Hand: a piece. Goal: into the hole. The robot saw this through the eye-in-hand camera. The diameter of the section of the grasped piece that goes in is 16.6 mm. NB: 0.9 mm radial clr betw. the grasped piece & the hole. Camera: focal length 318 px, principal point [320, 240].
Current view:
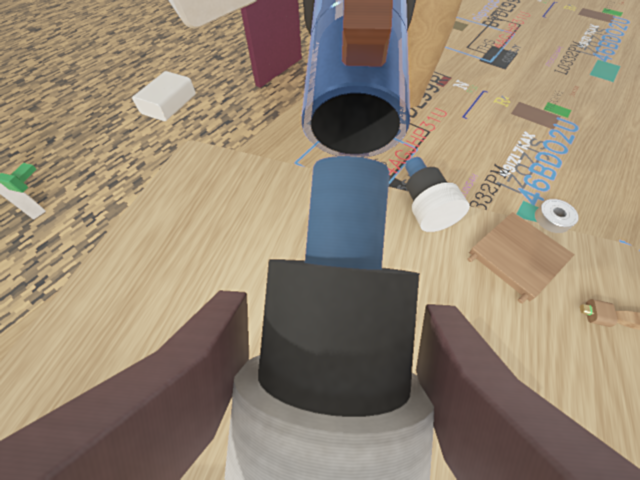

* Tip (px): [351, 167]
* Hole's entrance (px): [354, 127]
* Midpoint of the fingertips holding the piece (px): [333, 332]
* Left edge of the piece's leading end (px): [315, 165]
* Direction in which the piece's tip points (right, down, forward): [0.09, -1.00, 0.03]
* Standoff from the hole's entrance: 6.0 mm
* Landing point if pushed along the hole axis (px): [352, 144]
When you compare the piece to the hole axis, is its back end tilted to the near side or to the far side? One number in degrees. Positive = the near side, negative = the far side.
-19
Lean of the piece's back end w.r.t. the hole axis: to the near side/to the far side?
Far side
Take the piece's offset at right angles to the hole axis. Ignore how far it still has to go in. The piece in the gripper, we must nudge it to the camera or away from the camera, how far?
To the camera, 5.6 mm.
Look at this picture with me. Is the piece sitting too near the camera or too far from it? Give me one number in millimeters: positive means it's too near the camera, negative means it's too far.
-5.6 mm
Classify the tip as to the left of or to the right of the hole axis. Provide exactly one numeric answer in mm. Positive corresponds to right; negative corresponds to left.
-0.4
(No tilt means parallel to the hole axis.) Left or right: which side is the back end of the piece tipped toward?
Left
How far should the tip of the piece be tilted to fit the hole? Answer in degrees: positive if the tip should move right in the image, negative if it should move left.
-2°
